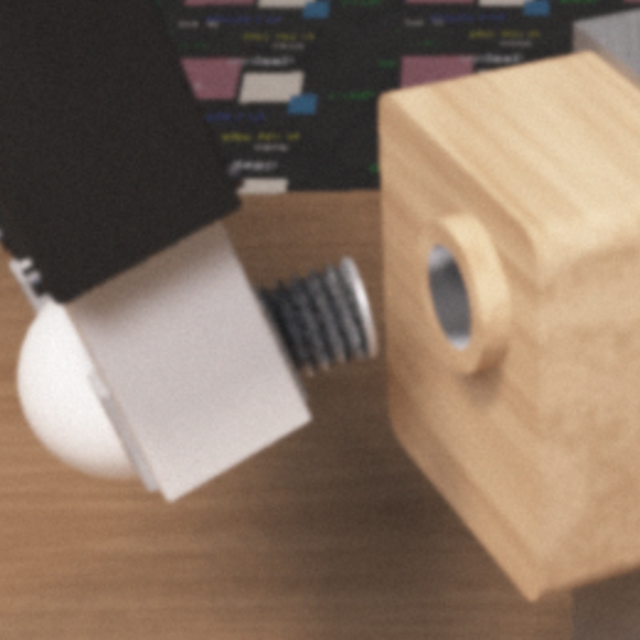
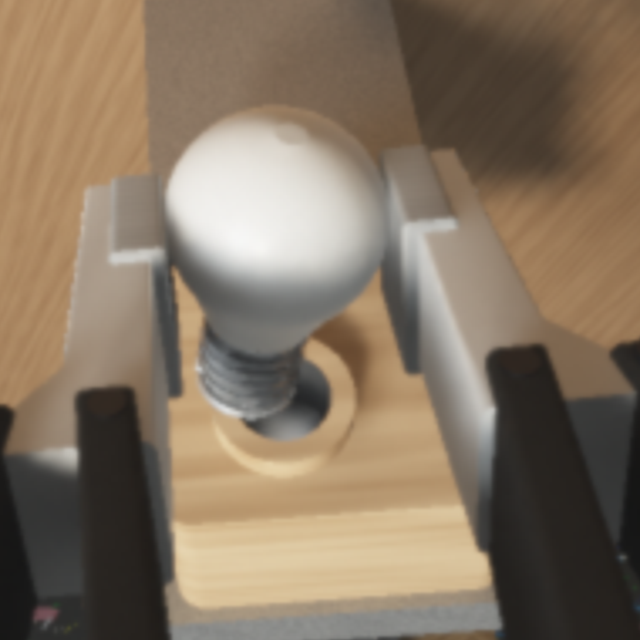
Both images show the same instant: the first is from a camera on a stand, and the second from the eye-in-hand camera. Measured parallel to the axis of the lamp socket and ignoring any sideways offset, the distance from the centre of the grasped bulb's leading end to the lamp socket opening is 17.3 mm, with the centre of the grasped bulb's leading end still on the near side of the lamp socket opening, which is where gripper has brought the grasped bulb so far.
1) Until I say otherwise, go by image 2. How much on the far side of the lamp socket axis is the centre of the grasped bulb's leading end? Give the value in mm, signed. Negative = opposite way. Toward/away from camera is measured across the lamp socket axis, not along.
-6.1
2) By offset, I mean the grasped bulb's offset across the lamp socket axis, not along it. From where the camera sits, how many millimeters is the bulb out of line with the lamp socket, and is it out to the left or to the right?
6.0 mm, to the left
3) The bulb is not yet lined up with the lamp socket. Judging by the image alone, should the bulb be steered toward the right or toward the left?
Toward the right
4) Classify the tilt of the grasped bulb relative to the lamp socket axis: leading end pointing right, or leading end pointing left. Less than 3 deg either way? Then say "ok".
Left
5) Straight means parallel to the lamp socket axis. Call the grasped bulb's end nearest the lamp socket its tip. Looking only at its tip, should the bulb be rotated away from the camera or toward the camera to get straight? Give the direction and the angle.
Away from the camera, 8.9°
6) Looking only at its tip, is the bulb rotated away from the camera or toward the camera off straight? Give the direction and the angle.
Toward the camera, 8.9°
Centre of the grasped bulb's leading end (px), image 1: (363, 306)
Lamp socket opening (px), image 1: (449, 296)
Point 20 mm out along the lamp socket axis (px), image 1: (333, 325)
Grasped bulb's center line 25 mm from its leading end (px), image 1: (205, 351)
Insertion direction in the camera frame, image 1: [0.85, -0.19, 0.49]
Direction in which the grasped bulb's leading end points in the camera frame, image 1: [0.93, -0.25, 0.28]
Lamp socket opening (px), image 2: (282, 395)
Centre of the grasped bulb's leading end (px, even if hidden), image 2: (245, 379)
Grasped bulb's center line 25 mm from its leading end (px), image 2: (265, 274)
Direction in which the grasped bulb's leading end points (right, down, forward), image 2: [-0.08, 0.76, 0.65]
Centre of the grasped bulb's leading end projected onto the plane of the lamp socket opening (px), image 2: (249, 429)
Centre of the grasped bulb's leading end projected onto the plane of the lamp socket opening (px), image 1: (464, 281)
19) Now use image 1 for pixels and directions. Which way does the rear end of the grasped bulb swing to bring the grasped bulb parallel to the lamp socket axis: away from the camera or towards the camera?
Towards
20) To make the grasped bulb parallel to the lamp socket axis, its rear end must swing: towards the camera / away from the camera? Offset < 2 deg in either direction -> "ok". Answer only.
Towards
